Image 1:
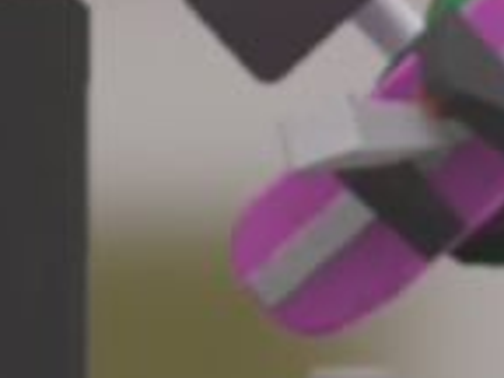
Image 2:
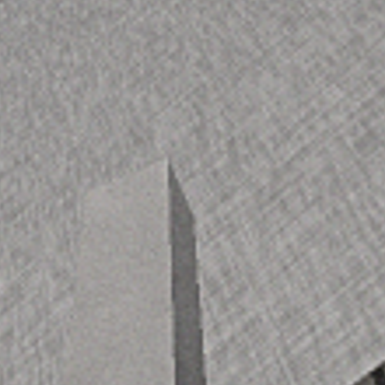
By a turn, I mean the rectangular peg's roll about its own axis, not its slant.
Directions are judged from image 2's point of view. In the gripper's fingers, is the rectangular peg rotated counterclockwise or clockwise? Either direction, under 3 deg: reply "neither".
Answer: Counterclockwise
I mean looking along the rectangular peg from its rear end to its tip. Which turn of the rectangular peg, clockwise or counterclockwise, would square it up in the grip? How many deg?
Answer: Clockwise, 23 deg
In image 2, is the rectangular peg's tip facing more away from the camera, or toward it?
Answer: Away
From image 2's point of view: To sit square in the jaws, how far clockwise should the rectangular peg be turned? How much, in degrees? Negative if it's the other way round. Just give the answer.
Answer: +23
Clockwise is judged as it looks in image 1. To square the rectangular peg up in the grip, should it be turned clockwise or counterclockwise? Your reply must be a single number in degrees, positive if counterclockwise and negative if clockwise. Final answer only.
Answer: +23
